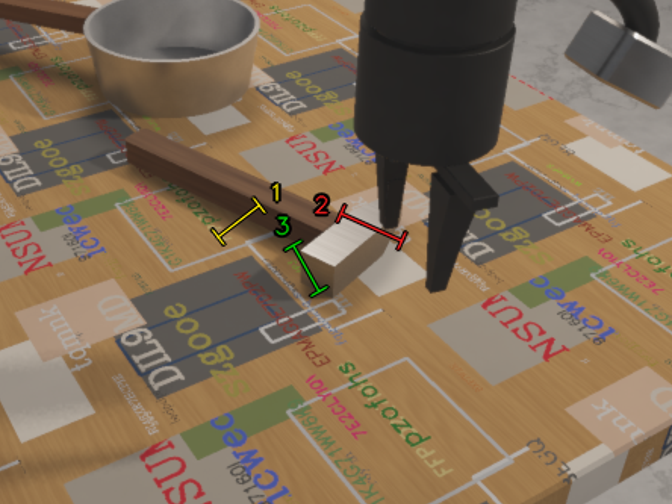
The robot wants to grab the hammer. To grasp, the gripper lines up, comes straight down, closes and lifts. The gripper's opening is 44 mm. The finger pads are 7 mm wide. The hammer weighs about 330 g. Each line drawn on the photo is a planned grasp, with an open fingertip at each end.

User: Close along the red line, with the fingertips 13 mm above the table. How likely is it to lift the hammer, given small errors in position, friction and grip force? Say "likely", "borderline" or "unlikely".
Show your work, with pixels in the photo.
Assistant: Open fingertips: (341, 213) and (401, 240)
Way in: clear.
The fingers overlap it by 10 mm from their tips.
Width at the pads: 21 mm
Once gripped, the pads press on it about 15° from head-on.
Weight: about 330 g
Center of mass: (338, 237), 23 mm horizontally from the middle of where it's gripped
The pads can hold that.
Answer: likely
